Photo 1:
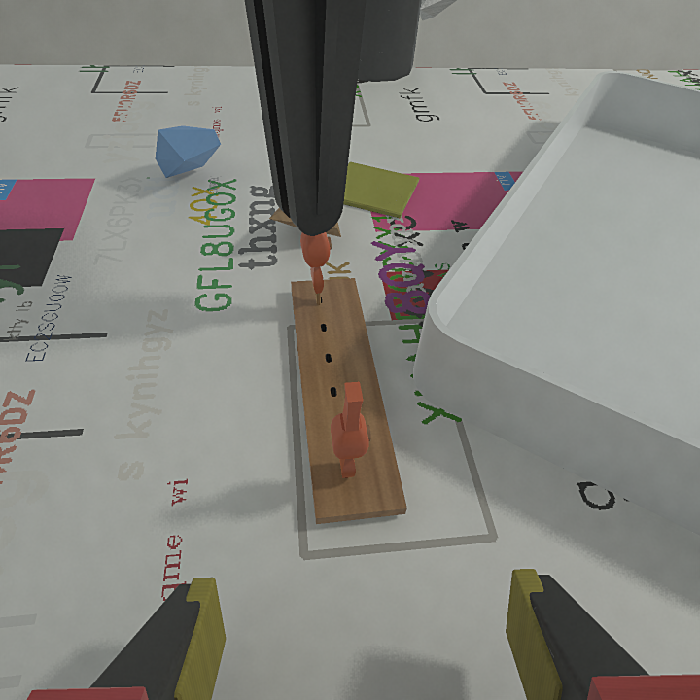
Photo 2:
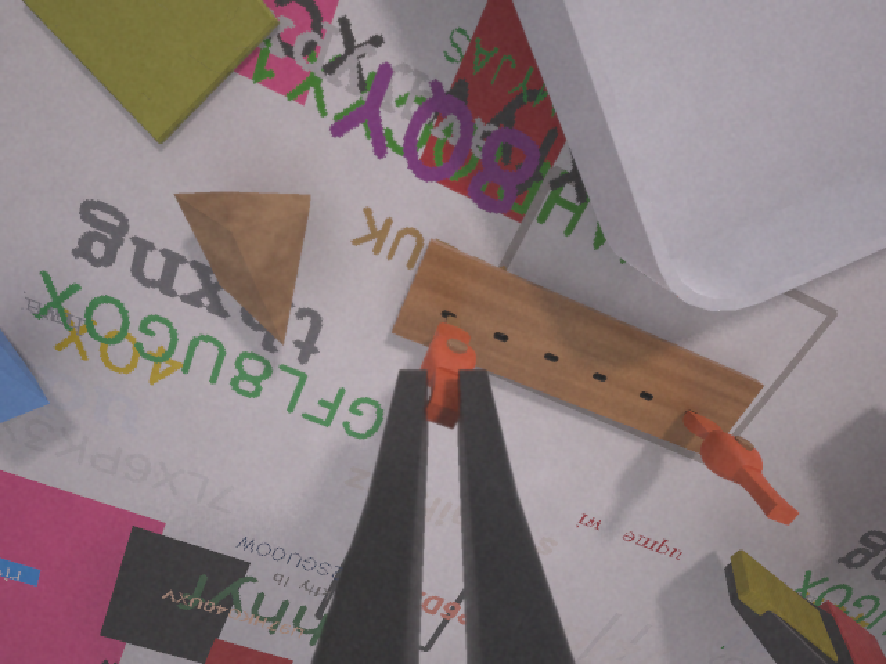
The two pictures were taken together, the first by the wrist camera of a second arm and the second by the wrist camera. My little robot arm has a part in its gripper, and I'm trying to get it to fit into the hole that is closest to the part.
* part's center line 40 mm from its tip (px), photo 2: [443, 401]
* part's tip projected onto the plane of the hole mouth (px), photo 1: [318, 302]
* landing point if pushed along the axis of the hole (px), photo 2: [453, 319]
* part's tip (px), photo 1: [318, 302]
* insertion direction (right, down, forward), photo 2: [-0.02, -0.38, 0.93]
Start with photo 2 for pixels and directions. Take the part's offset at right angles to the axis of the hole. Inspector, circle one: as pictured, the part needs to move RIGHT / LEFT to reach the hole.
Left
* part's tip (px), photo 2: [453, 320]
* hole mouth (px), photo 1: [319, 300]
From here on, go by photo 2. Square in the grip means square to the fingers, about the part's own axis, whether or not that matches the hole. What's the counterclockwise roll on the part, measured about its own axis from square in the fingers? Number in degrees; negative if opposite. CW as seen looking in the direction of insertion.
-21
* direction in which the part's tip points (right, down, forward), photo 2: [0.07, -0.39, 0.92]
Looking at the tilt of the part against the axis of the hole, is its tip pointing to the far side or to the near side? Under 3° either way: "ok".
ok
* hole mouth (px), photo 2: [448, 315]
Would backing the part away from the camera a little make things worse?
Yes
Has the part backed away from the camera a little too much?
Yes
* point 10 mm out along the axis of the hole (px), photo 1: [319, 280]
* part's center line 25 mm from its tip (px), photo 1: [315, 247]
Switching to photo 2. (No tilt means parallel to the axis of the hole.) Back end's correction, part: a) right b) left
a
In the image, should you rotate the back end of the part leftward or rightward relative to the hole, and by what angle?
Rightward, 5°
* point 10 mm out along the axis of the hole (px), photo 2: [449, 330]
